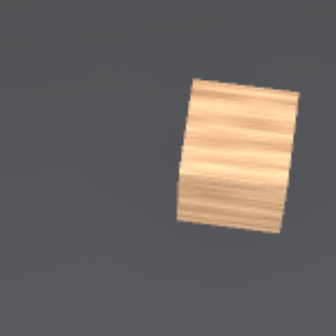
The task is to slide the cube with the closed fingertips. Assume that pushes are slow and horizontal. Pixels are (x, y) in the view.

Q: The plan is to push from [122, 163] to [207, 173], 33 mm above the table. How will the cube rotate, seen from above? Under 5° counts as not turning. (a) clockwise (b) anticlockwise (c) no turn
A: b

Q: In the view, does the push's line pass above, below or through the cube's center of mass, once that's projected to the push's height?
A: Below it

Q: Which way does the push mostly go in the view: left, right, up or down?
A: right
